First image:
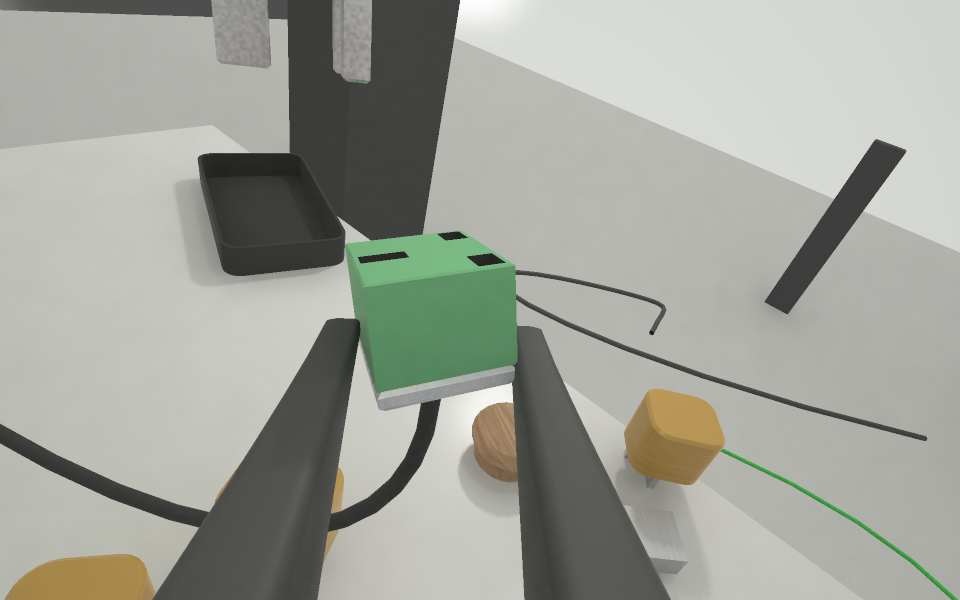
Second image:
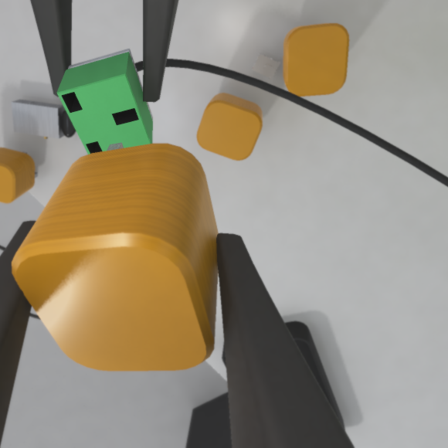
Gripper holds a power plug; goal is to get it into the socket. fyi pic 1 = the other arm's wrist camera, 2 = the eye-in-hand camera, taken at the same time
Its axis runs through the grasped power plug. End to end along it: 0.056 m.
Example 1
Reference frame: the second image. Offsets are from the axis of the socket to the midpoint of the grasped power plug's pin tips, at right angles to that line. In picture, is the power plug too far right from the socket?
Yes
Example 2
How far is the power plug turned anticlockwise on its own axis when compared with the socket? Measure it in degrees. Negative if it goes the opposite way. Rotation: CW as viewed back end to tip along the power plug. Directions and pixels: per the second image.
-1.0
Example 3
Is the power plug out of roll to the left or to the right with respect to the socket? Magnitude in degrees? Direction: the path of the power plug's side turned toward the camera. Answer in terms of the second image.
1.0 degrees right
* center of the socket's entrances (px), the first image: (421, 252)
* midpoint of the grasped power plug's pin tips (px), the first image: (292, 70)
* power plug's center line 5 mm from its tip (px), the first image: (291, 38)
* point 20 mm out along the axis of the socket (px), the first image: (412, 146)
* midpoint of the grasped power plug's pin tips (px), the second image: (157, 176)
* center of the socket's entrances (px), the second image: (107, 121)
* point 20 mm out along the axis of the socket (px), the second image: (101, 151)
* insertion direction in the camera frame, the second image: [-0.02, -0.69, 0.72]
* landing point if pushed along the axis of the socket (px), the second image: (157, 122)
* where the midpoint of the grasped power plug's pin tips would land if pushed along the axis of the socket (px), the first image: (321, 257)
